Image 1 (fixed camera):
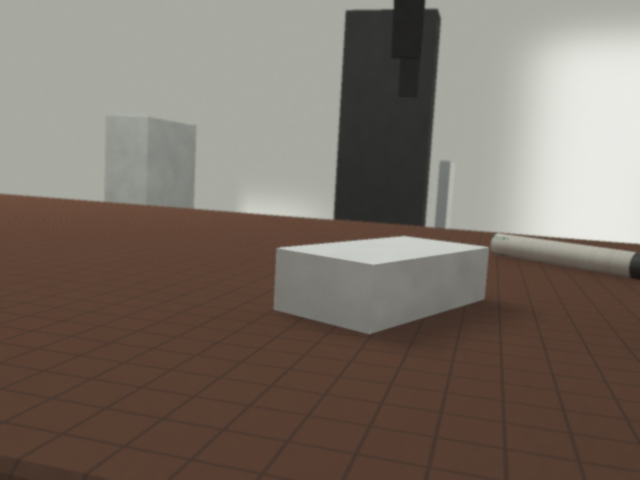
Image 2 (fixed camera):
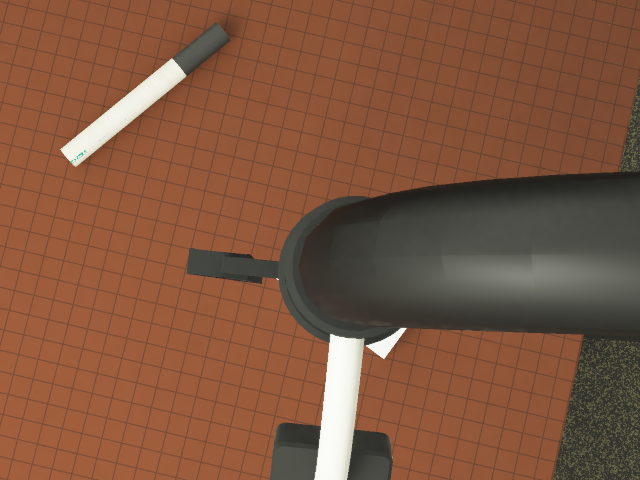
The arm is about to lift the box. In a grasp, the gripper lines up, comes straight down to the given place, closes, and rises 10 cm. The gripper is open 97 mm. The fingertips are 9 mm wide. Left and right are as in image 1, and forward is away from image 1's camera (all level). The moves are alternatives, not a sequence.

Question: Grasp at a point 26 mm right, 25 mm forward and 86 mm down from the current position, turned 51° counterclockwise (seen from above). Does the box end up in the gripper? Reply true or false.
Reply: true

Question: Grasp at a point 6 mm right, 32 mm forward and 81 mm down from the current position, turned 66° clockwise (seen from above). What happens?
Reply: It slips out as the fingers close.

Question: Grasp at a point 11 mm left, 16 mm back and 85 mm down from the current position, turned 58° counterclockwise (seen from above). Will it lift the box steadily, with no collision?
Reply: Yes

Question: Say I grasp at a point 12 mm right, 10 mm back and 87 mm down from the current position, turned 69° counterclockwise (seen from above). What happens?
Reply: It's held firmly, and lifts cleanly.

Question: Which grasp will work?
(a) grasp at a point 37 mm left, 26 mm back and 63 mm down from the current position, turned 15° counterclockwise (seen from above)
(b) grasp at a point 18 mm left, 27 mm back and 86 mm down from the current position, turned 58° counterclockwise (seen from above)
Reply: (b)

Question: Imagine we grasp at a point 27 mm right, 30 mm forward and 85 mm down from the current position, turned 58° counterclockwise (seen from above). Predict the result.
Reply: It's held firmly, and lifts cleanly.

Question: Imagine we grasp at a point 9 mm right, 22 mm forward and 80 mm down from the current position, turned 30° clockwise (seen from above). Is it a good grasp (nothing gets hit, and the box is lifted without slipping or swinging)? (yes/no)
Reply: no

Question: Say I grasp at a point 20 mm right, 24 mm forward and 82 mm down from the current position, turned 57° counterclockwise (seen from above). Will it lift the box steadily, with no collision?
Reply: Yes.
